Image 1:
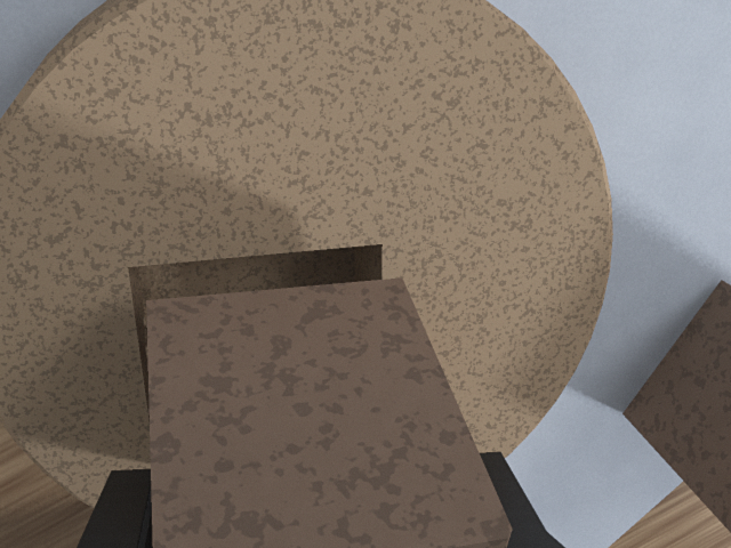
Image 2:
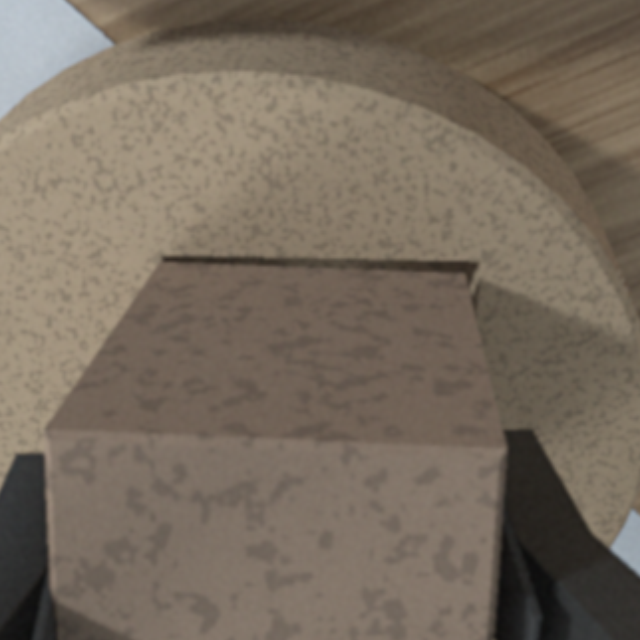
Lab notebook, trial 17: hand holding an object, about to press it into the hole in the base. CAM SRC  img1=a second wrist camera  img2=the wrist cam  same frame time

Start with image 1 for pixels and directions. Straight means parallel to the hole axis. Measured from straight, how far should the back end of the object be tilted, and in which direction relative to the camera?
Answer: 13°, toward the camera

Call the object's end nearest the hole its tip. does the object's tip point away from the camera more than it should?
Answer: no

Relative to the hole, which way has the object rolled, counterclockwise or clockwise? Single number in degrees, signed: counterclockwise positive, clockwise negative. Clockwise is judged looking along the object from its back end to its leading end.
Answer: -1

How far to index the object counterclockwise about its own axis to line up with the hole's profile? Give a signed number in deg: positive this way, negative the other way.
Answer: 1

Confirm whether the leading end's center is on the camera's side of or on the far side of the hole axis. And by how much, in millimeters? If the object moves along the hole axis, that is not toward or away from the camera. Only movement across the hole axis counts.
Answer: 0 mm
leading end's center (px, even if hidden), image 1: [277, 377]
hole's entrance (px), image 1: [265, 363]
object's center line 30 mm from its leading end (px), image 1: [305, 510]
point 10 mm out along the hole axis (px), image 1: [272, 392]
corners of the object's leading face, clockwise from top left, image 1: [151, 300], [397, 278], [377, 437], [170, 465]
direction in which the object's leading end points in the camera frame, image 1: [-0.23, -0.60, 0.76]
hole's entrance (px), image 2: [321, 387]
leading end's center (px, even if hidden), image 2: [308, 406]
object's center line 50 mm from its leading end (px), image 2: [274, 621]
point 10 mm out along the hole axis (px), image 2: [317, 430]
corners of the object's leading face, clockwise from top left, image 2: [165, 265], [459, 276], [444, 539], [168, 527]
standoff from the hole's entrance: 5 mm
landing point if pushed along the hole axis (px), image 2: [311, 386]
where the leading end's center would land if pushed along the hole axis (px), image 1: [274, 363]
